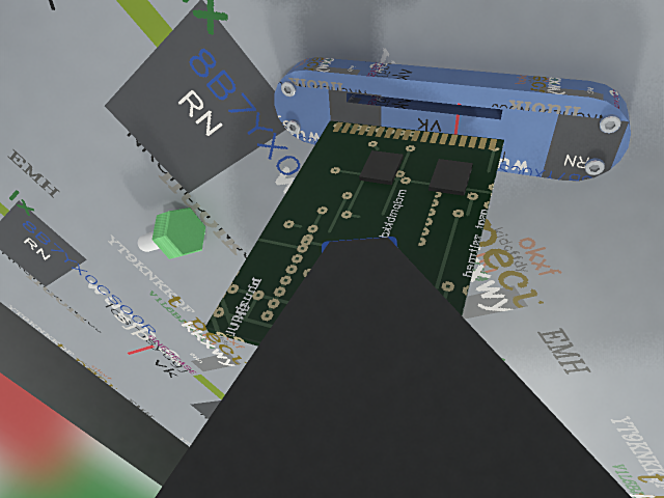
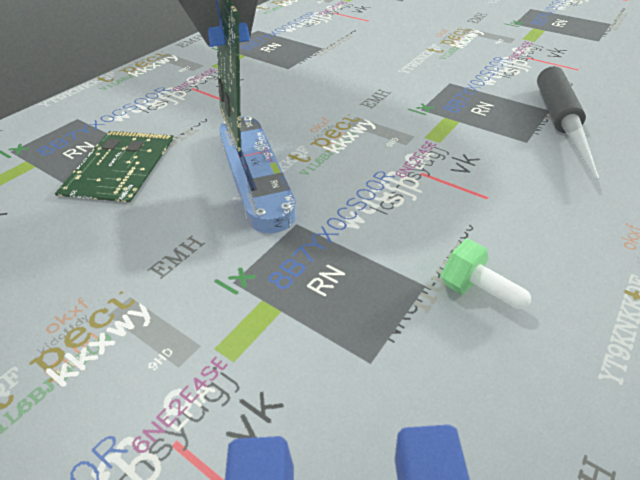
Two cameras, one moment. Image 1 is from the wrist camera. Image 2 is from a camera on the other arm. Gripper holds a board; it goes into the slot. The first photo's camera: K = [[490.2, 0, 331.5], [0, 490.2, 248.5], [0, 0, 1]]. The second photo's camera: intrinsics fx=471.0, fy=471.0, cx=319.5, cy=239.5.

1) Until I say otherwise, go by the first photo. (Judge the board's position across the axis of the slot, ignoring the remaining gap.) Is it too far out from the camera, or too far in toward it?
Too far in toward the camera, 4.8 mm.
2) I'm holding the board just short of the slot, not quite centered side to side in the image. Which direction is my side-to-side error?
Rightward.
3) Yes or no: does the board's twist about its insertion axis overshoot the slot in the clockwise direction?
No
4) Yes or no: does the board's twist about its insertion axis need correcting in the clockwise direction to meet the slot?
Yes
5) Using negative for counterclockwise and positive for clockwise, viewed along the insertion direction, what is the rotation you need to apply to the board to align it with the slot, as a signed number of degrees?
+2°
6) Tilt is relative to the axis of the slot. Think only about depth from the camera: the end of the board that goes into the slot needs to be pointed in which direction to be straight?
Away from the camera
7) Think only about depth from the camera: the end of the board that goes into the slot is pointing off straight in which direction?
Toward the camera
